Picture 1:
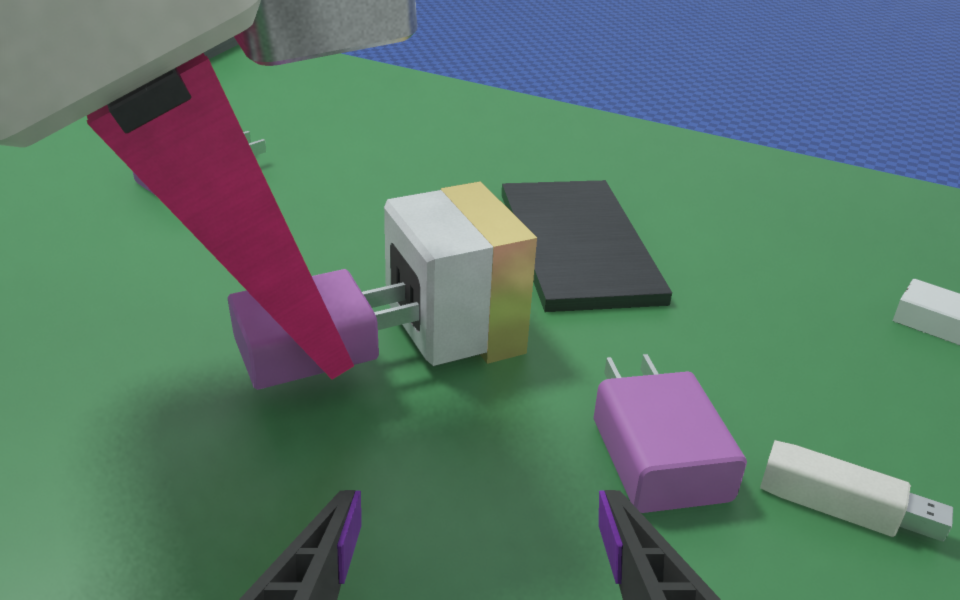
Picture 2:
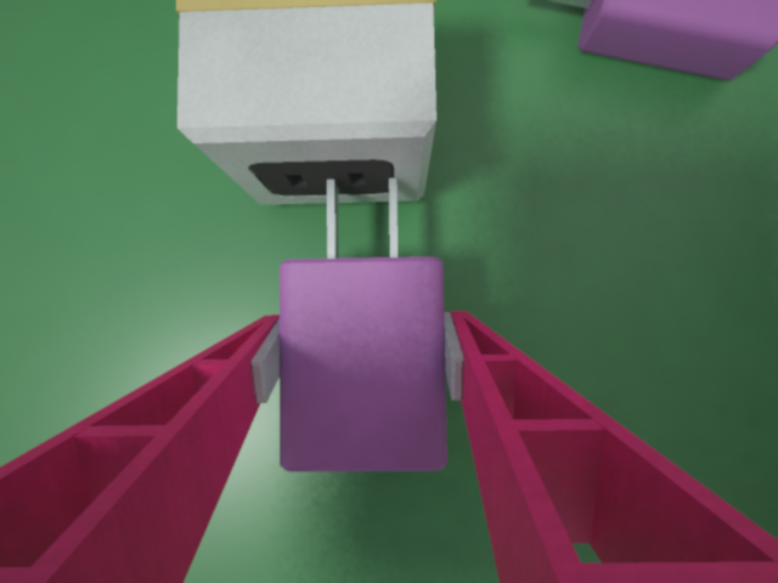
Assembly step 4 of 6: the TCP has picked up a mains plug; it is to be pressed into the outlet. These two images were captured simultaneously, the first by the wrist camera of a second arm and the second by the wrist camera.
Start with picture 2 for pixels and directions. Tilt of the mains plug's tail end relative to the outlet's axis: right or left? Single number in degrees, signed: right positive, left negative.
-0.2
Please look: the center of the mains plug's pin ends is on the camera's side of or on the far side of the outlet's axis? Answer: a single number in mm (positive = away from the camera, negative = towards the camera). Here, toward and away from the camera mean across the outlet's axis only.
0.1
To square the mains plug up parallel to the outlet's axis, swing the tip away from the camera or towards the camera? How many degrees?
away, 1.3 degrees
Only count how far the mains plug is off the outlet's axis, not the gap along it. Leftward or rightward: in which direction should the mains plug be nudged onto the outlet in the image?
Leftward
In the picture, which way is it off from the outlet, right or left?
right
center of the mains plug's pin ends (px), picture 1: [412, 300]
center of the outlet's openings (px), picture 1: [404, 287]
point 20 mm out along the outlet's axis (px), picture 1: [348, 299]
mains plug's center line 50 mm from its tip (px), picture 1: [263, 336]
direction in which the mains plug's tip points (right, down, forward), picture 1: [0.91, -0.22, 0.36]
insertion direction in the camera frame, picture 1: [0.90, -0.21, 0.37]
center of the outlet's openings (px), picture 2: [327, 180]
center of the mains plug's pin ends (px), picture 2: [362, 182]
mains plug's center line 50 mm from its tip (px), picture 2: [365, 422]
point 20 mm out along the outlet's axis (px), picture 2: [327, 275]
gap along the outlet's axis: 0.3 mm
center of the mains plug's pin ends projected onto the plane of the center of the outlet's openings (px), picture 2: [362, 180]
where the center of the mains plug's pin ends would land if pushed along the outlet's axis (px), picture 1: [412, 300]
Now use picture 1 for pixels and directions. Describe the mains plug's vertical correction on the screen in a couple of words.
Move it up
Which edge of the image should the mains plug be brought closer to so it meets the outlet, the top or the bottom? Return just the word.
top
